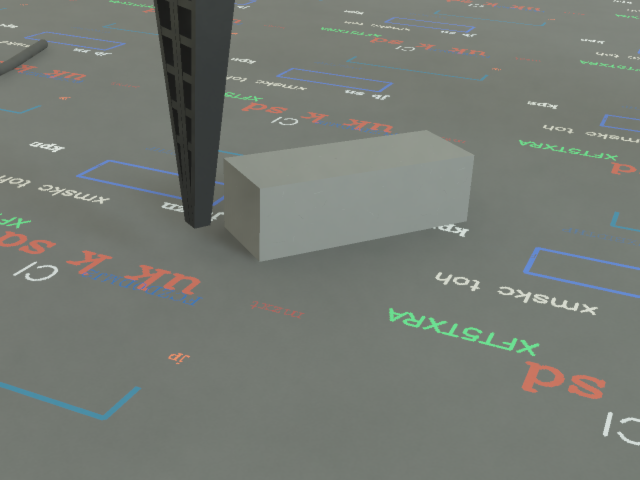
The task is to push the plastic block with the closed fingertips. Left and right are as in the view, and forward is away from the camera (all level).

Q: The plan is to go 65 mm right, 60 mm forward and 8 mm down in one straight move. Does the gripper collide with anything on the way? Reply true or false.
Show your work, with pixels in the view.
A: Path of the gripper's tip: (197, 223) to (400, 182)
Height above the table: 16 mm to 8 mm
After 18 mm, a finger hits the plastic block at (260, 187).
Answer: true
